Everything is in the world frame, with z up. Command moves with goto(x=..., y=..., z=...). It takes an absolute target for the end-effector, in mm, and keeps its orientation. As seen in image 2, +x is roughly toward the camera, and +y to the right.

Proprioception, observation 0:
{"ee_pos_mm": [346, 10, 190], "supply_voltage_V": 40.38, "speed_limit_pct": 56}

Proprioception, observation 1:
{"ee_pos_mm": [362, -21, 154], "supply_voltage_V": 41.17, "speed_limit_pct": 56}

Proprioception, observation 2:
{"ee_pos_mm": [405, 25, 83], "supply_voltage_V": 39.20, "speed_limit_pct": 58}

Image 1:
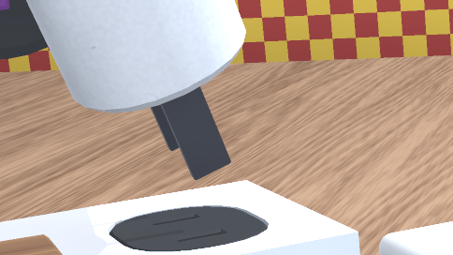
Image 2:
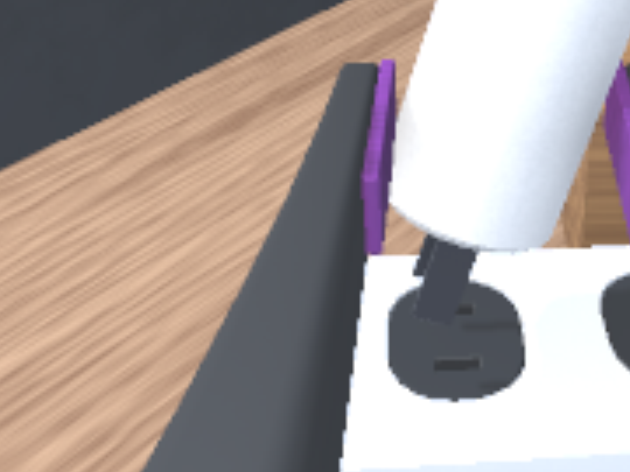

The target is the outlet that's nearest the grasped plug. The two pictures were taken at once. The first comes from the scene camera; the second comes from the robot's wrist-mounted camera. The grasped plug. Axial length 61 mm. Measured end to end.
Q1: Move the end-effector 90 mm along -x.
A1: goto(x=315, y=25, z=83)
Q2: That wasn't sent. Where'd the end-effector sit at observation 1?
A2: [362, -21, 154]
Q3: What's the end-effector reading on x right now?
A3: 405
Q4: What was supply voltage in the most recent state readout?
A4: 39.20 V
